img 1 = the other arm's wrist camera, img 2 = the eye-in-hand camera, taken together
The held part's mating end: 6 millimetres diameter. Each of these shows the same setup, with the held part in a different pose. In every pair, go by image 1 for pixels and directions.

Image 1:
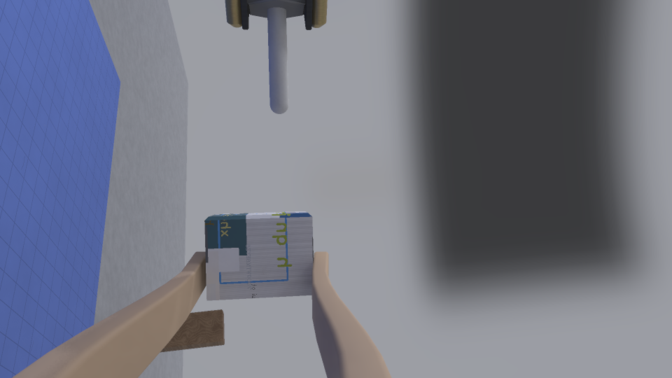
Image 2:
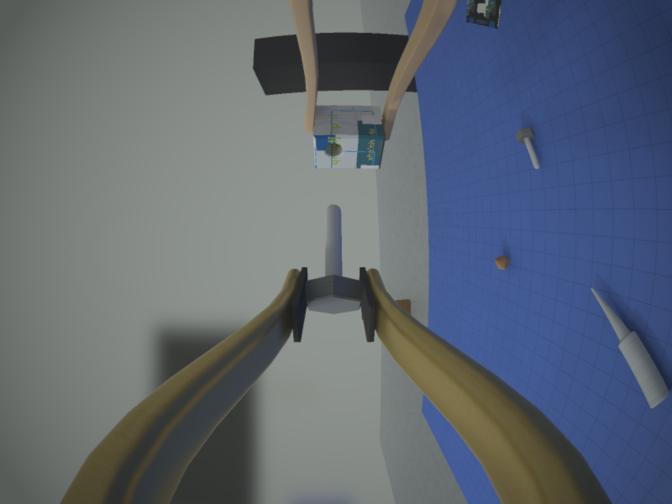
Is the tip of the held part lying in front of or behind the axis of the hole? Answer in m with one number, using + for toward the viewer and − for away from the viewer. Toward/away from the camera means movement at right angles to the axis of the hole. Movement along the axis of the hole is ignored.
0.0000
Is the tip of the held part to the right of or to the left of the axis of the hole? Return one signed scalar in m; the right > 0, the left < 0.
0.0003
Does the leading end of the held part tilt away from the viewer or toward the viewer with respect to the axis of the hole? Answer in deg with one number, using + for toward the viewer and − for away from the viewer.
0
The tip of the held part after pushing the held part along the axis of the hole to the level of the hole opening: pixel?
(282, 213)

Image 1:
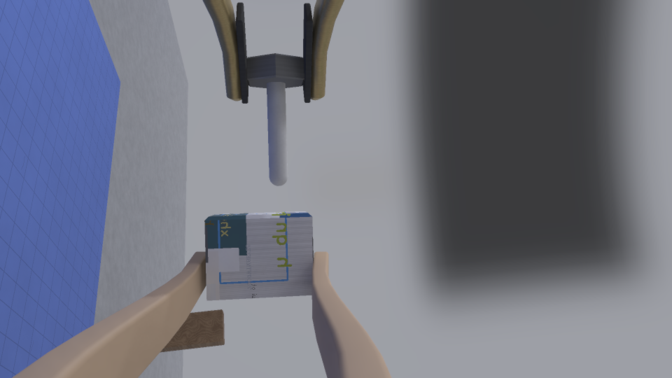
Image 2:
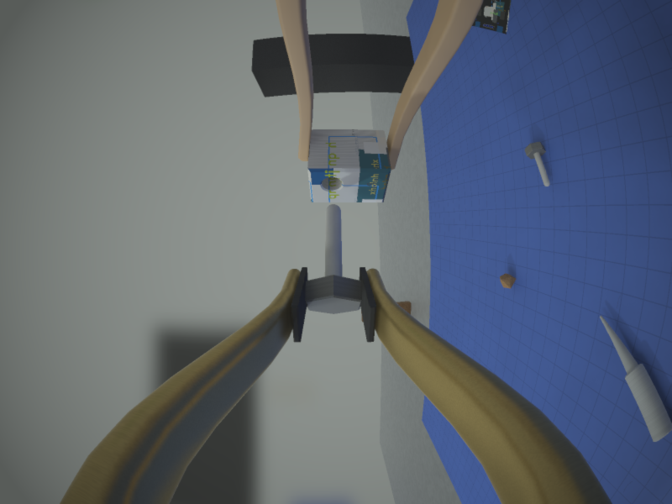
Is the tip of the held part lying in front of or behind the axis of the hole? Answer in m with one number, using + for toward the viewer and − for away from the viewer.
-0.0024
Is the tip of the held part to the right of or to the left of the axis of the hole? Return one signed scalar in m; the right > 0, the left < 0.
-0.0006
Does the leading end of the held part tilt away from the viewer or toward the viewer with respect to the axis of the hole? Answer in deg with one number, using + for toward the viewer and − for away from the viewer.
0
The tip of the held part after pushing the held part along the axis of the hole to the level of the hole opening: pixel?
(279, 213)
